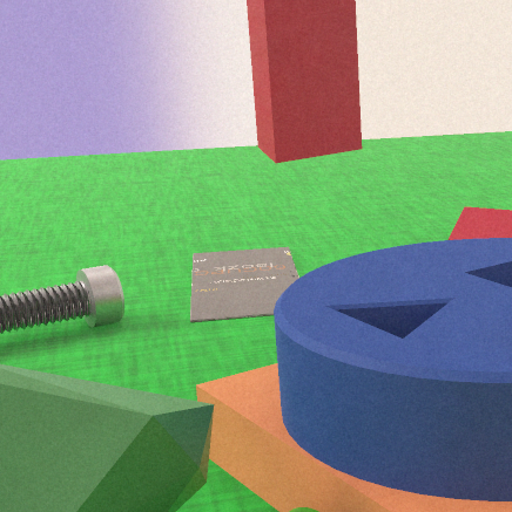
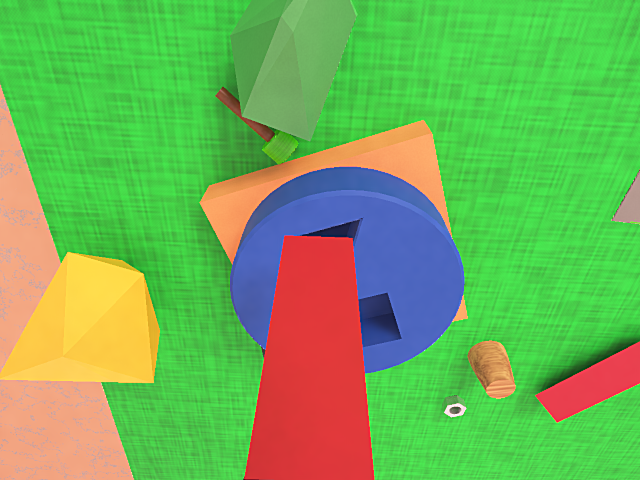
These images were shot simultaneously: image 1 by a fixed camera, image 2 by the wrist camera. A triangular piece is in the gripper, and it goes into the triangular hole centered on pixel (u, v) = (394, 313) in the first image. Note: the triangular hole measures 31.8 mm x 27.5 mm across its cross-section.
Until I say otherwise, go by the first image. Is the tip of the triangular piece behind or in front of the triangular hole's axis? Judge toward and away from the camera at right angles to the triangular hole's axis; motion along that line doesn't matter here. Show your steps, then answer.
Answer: The first image: tip at (299, 152), triangular hole at (394, 313)
The second image: tip at (317, 253), triangular hole at (334, 243)
Let g be the gap along the axis, d the offset away from the first image's camera, and s the offset to the right in the first image
s ≈ -21.2 mm
In the first image it looks 37.8 mm out along the axis: 0.95 g + 0.31 d + 0.01 s = 37.8
In the second image it looks -6.6 mm across the axis (right is positive): 0.96 d - 0.29 s = -6.6
Solving: g = 44.3 mm, d = -13.3 mm
=> In front
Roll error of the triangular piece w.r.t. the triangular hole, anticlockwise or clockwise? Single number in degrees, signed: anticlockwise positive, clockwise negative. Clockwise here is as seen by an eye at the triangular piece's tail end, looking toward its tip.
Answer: -20
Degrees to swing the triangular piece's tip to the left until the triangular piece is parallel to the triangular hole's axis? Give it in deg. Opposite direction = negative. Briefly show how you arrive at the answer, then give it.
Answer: Tip at (299, 152)
30 mm back along its center line: (290, 17)
If it were straight, that would be at (290, 17)
The difference has a component of 0.0 px to the left
At about 4.59 px/mm, that's 0.0 / 4.59 = 0.0 mm
Its tail end leans asin(0.0 / 30) = 0° that way
=> 0
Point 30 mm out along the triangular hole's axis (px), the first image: (390, 199)
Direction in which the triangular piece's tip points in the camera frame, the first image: [0.01, 0.95, 0.31]
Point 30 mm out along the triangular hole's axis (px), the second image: (335, 279)
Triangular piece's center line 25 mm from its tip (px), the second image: (316, 293)
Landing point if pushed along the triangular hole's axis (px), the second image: (319, 201)
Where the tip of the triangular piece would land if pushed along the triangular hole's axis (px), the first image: (310, 334)
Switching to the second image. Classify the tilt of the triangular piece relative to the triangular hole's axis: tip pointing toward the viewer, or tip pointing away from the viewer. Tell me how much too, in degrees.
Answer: 0°
